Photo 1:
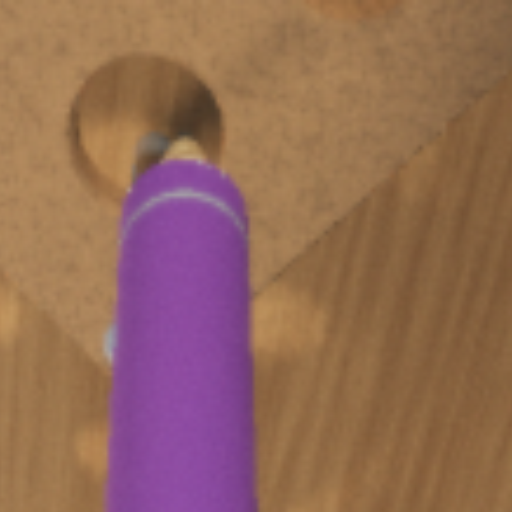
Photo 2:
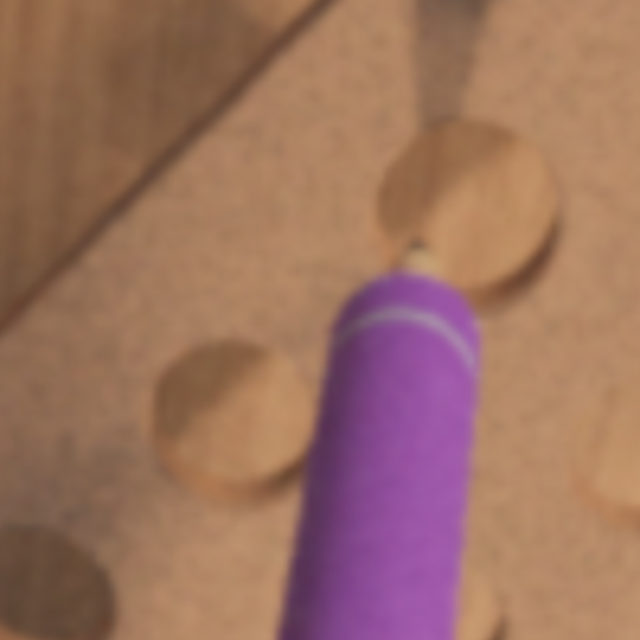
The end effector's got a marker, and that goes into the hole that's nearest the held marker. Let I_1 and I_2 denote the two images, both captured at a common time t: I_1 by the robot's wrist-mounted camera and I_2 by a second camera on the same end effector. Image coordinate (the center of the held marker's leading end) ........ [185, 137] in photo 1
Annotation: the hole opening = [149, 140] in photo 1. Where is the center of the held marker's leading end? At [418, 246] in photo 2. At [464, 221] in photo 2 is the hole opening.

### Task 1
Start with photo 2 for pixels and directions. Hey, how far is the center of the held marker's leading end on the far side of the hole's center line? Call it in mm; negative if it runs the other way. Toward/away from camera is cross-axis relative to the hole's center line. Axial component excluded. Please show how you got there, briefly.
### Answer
Photo 2: leading end at [418, 246], hole at [464, 221]
Photo 1: leading end at [185, 137], hole at [149, 140]
Let g be the gap along the axis, d the offset away from photo 2's camera, and s the offset to the right in photo 2
s ≈ -3.7 mm
In photo 2 it looks 1.8 mm out along the axis: 0.41 g + 0.91 d + 0.02 s = 1.8
In photo 1 it looks -0.7 mm out along the axis: 0.41 g - 0.9 d + 0.11 s = -0.7
Solving: g = 1.9 mm, d = 1.2 mm
Answer: +1.2
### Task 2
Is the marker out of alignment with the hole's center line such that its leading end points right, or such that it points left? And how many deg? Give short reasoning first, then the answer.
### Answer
Leading end at [418, 246]
50 mm back along its center line: [372, 586]
If it were straight, that would be at [392, 589]
The difference has a component of 20.8 px left
At about 14.52 px/mm, that's 20.8 / 14.52 = 1.4 mm
Its tail end leans asin(1.4 / 50) = 2° that way, so its leading end points right
Answer: right, 2 deg
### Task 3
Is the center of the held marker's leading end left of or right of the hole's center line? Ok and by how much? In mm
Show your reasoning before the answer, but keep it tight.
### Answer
Leading end at [418, 246], hole at [464, 221]
Gap along the axis ≈ 2.0 mm
Pushed straight in, it lands at [419, 235]
Its miss has a component of 44.8 px left
Scale that way ≈ 12.05 px/mm
Offset = 44.8 / 12.05 = 3.7 mm
Answer: left, 3.7 mm
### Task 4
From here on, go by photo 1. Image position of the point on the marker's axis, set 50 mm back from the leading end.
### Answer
[182, 422]
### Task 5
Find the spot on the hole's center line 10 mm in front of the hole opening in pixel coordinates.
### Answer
[144, 188]
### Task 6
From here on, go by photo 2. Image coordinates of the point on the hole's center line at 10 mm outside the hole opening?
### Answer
[462, 280]
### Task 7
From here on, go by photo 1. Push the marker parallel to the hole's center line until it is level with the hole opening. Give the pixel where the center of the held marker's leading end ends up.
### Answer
[185, 128]
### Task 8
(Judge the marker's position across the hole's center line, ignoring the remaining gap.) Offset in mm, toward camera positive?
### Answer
1.6 mm
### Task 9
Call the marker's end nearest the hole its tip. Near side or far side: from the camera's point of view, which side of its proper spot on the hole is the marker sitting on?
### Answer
Near side
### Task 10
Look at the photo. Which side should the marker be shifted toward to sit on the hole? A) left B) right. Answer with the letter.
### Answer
A
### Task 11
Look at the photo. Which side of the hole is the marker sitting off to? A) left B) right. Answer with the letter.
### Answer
B
